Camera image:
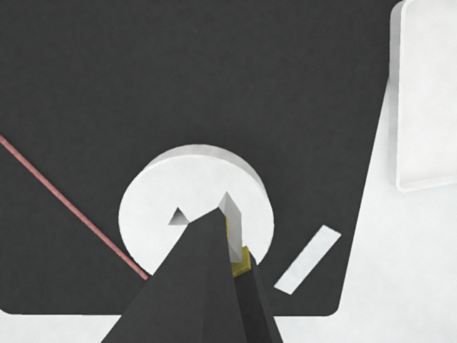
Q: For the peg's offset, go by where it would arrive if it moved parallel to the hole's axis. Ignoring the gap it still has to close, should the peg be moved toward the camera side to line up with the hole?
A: No

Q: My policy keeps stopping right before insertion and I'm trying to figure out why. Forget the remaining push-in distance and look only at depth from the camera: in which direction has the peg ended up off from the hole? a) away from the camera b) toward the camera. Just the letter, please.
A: b

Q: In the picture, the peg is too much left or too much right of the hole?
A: Too much right
